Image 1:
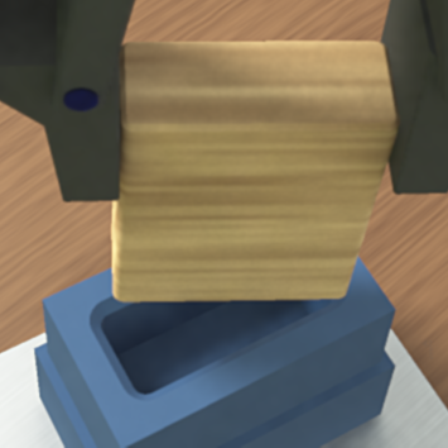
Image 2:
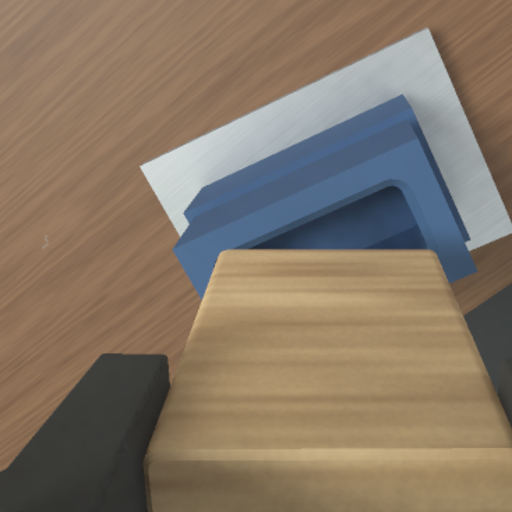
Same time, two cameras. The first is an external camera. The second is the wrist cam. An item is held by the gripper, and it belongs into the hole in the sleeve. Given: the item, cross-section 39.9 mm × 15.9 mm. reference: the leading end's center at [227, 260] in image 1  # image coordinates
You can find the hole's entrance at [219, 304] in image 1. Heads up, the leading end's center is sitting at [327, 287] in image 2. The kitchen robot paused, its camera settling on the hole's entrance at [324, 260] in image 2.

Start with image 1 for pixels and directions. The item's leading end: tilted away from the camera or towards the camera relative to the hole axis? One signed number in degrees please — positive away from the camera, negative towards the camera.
1
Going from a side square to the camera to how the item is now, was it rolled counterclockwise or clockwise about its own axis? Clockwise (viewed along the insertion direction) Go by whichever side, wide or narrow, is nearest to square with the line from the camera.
counterclockwise
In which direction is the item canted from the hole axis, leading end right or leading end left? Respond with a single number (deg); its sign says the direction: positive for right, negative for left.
-2
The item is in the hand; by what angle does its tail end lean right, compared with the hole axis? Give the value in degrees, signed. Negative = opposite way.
2
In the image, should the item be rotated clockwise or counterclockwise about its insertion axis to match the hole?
counterclockwise
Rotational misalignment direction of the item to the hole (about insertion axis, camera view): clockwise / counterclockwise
clockwise
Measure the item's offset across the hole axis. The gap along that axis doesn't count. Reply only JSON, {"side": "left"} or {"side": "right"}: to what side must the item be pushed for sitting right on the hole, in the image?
{"side": "left"}
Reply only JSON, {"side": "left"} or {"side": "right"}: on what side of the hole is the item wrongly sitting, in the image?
{"side": "right"}
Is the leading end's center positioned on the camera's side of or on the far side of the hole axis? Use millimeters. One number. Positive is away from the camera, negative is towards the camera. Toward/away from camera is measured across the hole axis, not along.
0.9
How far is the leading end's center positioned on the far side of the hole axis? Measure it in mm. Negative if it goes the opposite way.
0.9
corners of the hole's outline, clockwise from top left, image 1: [96, 314], [291, 222], [340, 294], [139, 394]
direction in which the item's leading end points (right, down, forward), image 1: [-0.05, 0.63, 0.77]
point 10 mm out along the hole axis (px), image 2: [323, 281]
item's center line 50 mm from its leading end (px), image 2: [333, 497]
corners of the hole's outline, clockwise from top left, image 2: [219, 264], [398, 184], [432, 256], [256, 330]
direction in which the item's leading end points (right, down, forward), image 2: [-0.01, -0.30, 0.95]
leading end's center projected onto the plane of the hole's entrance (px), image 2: [329, 257]
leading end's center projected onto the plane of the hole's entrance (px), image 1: [223, 300]
